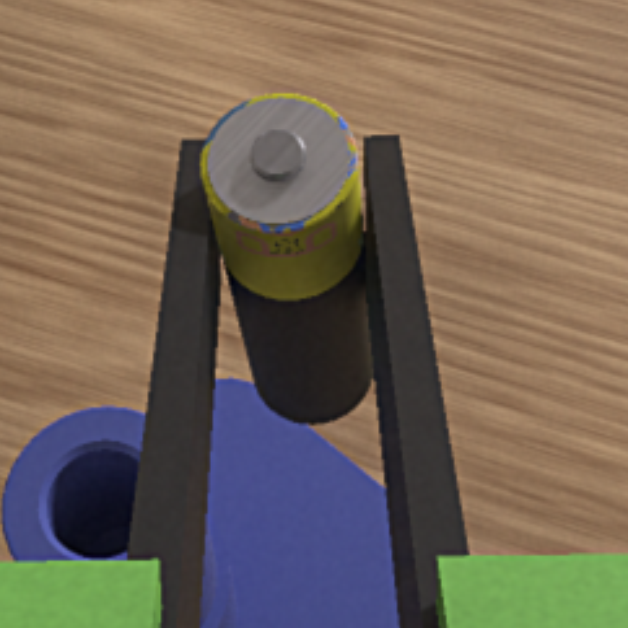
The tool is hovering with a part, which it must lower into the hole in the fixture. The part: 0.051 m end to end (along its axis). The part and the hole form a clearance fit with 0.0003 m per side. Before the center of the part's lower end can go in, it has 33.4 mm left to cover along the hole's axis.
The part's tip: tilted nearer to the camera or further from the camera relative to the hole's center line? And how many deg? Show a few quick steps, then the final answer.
If it were straight, the part would be seen about 24° from end-on
It's seen about 22° from end-on
Its top leans 24 - 22 = 2° nearer to the camera, so its tip points further from the camera
Answer: Further, 2°
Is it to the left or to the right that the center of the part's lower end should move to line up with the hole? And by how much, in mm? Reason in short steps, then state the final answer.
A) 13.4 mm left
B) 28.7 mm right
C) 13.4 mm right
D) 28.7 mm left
Tip at (313, 366), hole at (101, 500)
Gap along the axis ≈ 33.4 mm
Pushed straight in, it lands at (316, 469)
Its miss has a component of 217.3 px to the right
Scale that way ≈ 7.58 px/mm
Offset = 217.3 / 7.58 = 28.7 mm
Answer: D
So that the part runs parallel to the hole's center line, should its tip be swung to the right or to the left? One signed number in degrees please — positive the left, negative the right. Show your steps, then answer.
Tip at (313, 366)
50 mm back along its center line: (278, 159)
If it were straight, that would be at (306, 140)
The difference has a component of 31.3 px to the left
At about 11.02 px/mm, that's 31.3 / 11.02 = 2.8 mm
Its top leans asin(2.8 / 50) = 3° that way, so its tip points to the right
Answer: +3
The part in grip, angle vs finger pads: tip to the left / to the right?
Right
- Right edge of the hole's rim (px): (156, 489)
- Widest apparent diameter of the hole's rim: 115 px
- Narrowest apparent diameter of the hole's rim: 106 px
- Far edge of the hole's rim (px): (93, 448)
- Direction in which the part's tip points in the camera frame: [0.09, 0.55, 0.83]
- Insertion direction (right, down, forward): [0.04, 0.58, 0.81]
